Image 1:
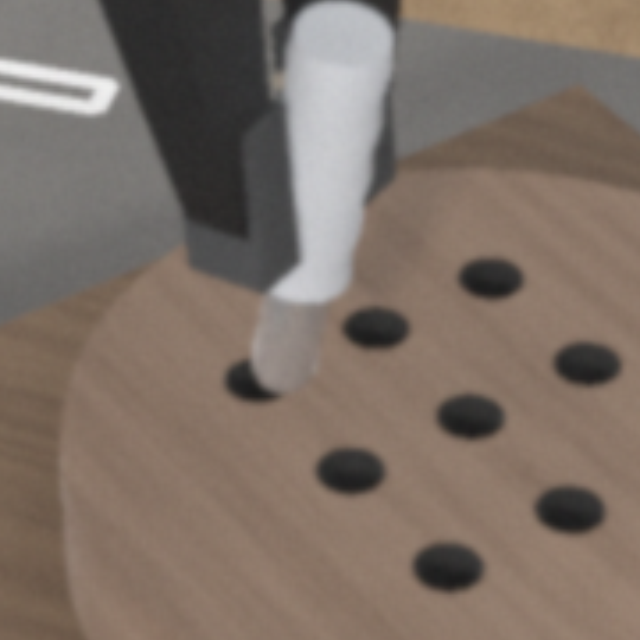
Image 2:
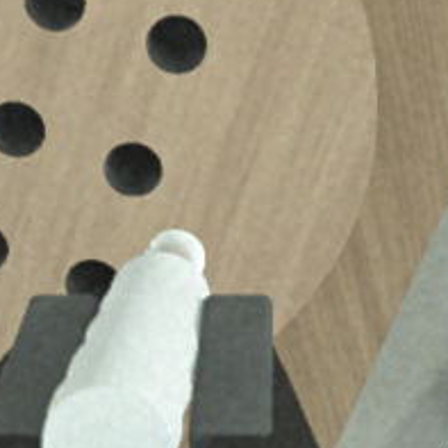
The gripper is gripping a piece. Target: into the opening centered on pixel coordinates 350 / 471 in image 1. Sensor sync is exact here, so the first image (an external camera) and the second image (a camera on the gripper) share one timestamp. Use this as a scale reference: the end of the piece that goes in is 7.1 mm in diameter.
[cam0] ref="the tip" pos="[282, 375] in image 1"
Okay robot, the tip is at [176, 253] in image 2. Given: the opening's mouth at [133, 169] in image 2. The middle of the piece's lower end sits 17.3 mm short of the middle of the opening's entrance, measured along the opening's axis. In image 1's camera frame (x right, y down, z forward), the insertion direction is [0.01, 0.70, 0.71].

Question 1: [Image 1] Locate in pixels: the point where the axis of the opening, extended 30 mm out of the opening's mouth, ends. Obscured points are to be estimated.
[356, 263]
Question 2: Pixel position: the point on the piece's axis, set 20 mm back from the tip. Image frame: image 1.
[306, 240]
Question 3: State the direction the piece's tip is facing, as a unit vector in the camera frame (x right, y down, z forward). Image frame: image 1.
[-0.11, 0.64, 0.76]
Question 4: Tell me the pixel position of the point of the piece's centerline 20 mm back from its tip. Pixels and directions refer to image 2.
[155, 313]
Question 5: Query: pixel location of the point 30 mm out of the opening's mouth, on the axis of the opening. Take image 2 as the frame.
[95, 269]
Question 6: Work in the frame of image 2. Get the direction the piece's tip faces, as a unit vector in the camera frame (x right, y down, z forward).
[0.02, -0.19, 0.98]
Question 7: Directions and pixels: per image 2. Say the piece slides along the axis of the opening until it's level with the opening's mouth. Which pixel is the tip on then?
[188, 198]
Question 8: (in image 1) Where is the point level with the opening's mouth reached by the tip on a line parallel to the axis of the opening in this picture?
[281, 492]
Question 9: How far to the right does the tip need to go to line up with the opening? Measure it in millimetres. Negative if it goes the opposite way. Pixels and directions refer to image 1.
+8
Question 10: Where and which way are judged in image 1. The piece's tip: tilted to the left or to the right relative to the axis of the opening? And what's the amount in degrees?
7.0° left
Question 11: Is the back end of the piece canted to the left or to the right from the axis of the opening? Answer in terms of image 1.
right
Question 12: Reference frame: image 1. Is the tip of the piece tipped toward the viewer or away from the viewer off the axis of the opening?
away
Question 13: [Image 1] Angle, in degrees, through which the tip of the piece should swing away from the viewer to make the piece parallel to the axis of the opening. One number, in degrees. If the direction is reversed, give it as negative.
-4.2
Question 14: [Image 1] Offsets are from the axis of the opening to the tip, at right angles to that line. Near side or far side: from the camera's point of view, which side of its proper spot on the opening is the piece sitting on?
Near side
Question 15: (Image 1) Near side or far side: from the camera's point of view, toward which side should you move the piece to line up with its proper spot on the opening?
Far side
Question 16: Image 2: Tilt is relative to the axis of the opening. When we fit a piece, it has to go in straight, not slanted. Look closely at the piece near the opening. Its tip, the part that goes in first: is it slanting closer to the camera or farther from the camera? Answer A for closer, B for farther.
B
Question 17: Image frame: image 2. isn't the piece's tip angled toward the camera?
no
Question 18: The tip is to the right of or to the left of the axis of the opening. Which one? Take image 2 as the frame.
right
